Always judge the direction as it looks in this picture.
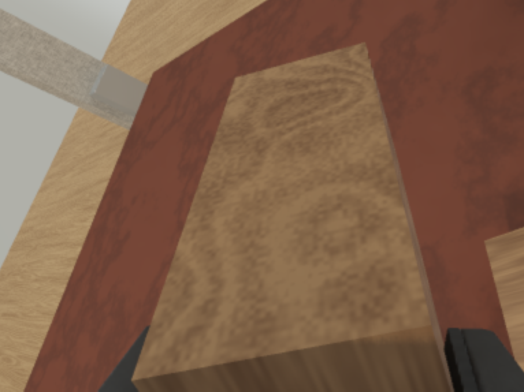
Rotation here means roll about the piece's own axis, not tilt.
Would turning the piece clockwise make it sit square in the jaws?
yes
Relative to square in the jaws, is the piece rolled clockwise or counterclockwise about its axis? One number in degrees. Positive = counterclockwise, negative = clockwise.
+17
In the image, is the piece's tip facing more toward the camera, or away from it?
away
